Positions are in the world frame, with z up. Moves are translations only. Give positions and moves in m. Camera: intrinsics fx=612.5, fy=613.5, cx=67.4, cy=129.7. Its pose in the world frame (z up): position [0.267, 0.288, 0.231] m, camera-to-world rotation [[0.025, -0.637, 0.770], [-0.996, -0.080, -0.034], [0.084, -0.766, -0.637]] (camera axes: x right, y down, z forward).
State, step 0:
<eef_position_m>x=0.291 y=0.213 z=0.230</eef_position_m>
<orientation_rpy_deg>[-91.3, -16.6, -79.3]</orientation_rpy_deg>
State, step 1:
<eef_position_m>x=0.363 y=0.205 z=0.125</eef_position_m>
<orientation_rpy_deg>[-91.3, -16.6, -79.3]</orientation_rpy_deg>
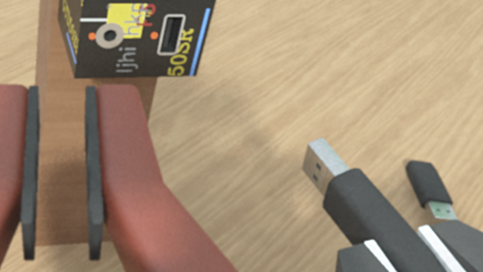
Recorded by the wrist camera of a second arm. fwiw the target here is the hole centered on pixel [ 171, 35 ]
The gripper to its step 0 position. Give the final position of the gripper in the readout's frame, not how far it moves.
x=0.291 y=0.213 z=0.230
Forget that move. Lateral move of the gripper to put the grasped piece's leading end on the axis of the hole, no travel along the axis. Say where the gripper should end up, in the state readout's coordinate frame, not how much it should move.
x=0.358 y=0.234 z=0.136
